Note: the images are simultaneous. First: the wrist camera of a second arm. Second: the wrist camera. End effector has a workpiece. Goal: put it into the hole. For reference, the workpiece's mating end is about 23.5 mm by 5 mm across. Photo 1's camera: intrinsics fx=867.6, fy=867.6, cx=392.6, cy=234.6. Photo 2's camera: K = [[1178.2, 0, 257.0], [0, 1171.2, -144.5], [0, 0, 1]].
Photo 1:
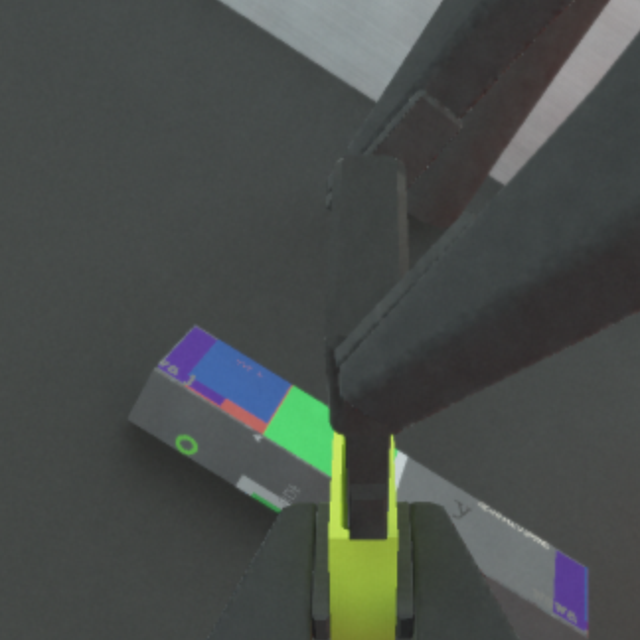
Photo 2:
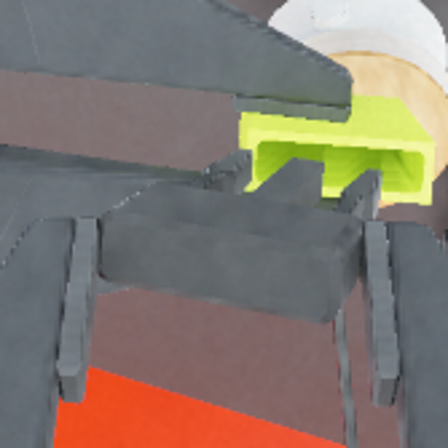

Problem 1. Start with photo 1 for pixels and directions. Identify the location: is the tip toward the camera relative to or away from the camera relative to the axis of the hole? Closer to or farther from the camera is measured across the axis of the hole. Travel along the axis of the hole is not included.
toward
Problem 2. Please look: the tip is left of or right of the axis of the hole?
right
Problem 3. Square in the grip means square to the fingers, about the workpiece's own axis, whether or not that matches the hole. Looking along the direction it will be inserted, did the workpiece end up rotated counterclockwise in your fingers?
No
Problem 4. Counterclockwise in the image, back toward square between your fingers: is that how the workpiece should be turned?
Yes
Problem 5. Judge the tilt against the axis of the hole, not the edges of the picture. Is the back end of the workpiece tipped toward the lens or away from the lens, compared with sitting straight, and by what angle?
Toward the lens, 18°
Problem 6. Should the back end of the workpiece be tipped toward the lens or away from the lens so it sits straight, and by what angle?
Away from the lens, 18°
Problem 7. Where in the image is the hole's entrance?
(363, 464)
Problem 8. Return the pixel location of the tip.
(368, 466)
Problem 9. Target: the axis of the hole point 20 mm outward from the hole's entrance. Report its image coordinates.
(363, 349)
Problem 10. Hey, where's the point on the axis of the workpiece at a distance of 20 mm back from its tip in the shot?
(368, 380)
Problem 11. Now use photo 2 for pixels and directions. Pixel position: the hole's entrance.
(339, 166)
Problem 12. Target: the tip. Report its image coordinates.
(308, 176)
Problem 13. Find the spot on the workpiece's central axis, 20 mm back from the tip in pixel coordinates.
(271, 211)
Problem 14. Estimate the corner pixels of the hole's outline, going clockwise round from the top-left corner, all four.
(257, 139), (425, 151), (422, 194), (253, 181)
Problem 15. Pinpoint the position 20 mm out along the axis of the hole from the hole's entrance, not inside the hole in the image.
(355, 205)
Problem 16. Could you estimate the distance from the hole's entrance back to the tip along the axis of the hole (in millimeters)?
4.1
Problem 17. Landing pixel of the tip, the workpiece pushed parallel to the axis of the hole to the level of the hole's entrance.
(305, 169)
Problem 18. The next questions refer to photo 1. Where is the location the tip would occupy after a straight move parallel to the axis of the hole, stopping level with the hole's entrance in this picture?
(368, 489)
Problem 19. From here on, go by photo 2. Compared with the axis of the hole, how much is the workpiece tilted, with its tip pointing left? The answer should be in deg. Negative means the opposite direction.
-16
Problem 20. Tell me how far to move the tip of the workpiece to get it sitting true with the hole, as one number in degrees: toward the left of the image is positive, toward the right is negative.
16°
